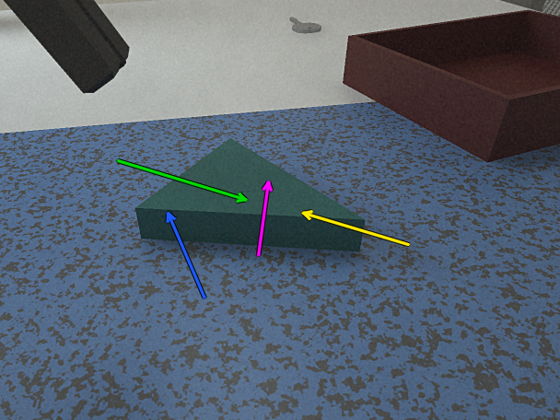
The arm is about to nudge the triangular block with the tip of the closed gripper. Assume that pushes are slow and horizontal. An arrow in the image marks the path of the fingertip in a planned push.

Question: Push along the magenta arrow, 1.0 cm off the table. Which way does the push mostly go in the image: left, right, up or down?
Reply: up

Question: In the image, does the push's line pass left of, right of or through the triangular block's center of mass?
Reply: Right of it

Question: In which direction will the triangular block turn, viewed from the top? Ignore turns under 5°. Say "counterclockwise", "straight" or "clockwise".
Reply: counterclockwise
